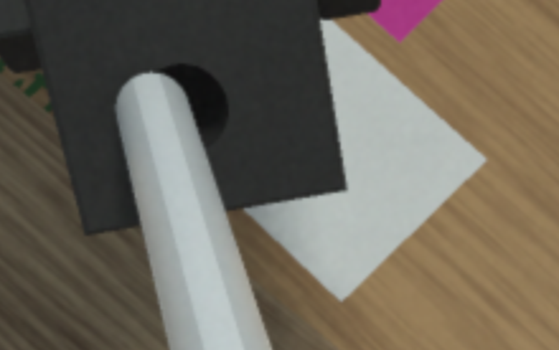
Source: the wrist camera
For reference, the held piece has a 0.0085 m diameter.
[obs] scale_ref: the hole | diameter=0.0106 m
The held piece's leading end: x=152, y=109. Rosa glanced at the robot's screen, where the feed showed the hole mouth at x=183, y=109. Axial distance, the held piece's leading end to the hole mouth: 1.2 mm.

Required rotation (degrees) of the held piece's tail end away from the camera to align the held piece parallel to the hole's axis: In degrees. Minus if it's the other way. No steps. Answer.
1

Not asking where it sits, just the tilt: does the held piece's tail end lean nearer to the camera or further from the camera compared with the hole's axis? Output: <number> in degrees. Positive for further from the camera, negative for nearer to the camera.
-1
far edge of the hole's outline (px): x=181, y=153
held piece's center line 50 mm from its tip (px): x=198, y=273
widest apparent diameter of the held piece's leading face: 74 px
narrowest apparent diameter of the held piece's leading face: 72 px
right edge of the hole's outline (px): x=228, y=113
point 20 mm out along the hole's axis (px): x=182, y=167
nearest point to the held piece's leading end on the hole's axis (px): x=183, y=112
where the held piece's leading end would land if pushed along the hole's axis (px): x=152, y=106
